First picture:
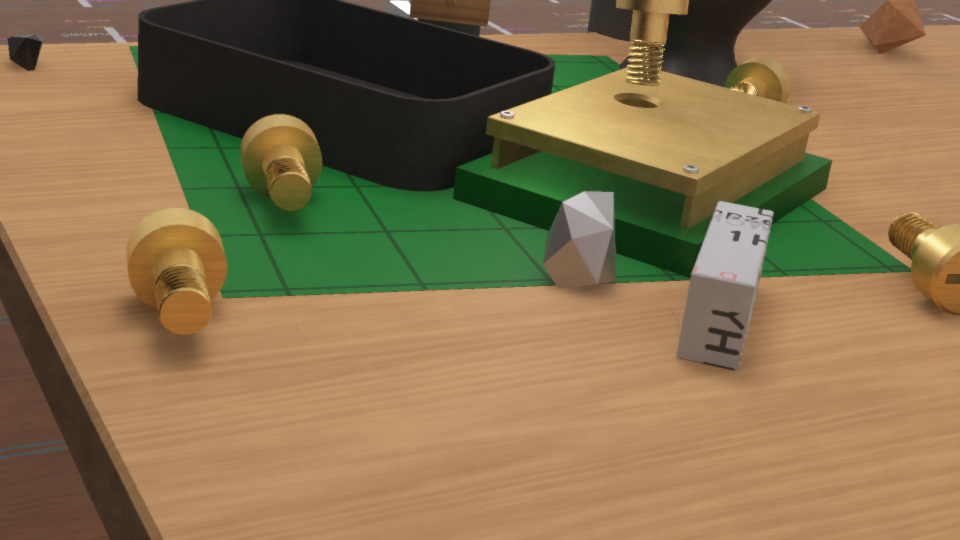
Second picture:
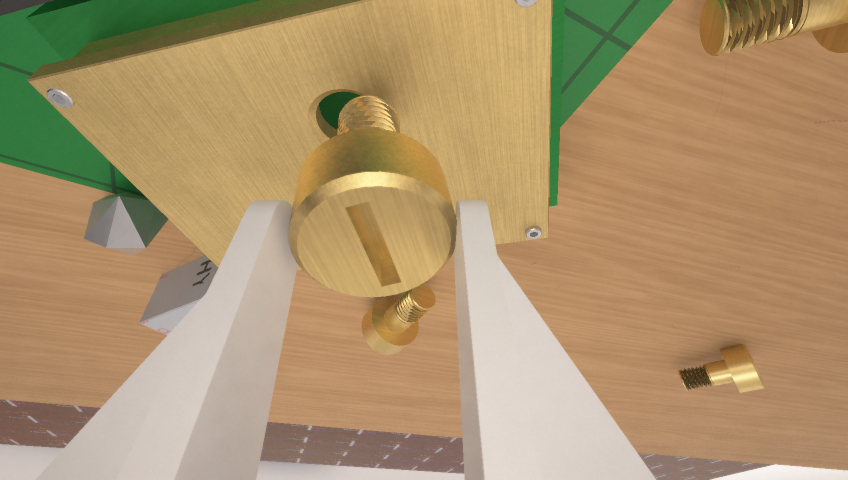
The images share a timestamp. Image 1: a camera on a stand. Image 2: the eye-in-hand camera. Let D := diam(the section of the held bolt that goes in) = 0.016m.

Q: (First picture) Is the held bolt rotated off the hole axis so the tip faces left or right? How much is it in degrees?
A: 2° right

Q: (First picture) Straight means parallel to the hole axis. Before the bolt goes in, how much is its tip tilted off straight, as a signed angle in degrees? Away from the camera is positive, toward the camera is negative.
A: -10°

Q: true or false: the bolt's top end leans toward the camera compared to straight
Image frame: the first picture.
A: false

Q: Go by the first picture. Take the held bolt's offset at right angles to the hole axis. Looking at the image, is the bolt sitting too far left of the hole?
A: No

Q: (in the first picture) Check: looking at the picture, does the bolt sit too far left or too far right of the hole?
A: Too far right

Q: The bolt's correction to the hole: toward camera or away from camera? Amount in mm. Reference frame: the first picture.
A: Toward camera, 8.0 mm.

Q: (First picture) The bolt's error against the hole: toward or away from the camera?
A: Away
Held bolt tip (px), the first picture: [642, 83]
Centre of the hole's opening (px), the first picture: [638, 100]
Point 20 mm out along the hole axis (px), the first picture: [645, 54]
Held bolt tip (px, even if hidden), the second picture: [368, 123]
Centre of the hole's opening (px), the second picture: [347, 124]
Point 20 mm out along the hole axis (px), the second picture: [337, 173]
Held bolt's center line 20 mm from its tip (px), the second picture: [371, 165]
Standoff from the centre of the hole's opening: 5.3 mm
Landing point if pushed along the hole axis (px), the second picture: [370, 110]
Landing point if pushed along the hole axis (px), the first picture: [640, 95]

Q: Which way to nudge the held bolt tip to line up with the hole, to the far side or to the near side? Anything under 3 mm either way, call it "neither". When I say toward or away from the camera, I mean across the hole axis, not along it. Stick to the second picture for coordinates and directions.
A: Far side

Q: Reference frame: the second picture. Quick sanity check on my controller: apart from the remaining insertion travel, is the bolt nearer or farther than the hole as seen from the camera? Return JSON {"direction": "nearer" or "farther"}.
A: {"direction": "nearer"}

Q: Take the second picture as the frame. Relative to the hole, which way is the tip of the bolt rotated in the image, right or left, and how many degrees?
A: Left, 5 degrees

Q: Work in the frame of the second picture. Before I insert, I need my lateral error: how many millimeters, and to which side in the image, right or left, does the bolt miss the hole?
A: 5.5 mm, right

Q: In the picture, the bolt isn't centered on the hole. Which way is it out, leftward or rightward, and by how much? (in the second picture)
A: Rightward, 5.5 mm
